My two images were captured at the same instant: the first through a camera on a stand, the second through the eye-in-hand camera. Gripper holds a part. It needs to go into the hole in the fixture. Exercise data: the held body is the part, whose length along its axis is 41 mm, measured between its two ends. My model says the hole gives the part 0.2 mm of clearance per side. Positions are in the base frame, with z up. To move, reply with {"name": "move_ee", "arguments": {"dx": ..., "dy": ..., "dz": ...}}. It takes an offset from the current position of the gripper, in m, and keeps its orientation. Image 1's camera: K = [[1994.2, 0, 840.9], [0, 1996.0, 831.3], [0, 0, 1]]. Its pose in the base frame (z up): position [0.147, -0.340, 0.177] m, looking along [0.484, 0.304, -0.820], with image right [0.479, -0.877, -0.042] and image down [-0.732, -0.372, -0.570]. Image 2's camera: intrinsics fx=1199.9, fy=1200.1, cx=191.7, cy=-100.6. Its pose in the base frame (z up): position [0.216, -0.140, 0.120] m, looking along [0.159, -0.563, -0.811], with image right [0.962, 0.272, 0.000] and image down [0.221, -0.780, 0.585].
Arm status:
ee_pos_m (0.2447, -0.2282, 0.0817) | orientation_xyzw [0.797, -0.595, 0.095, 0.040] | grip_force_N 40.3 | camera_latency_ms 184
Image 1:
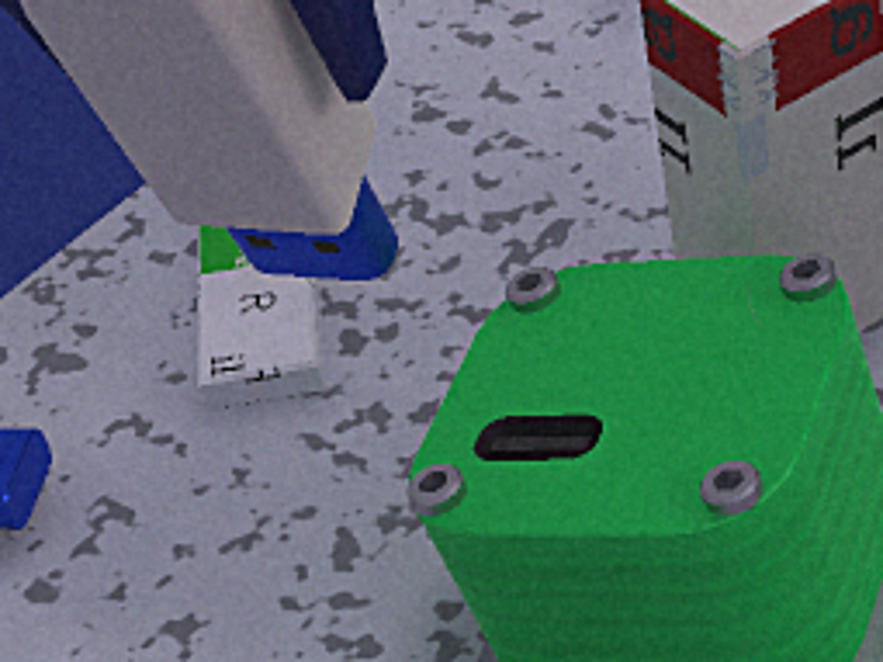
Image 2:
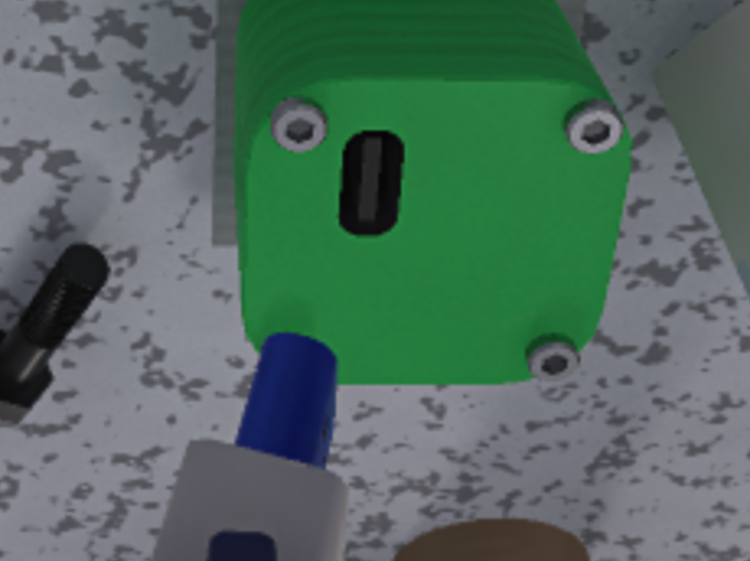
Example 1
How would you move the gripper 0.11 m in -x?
{"name": "move_ee", "arguments": {"dx": -0.1100, "dy": 0.0000, "dz": 0.0000}}
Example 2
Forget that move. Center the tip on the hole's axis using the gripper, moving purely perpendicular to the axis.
{"name": "move_ee", "arguments": {"dx": 0.0117, "dy": -0.0016, "dz": 0.0009}}
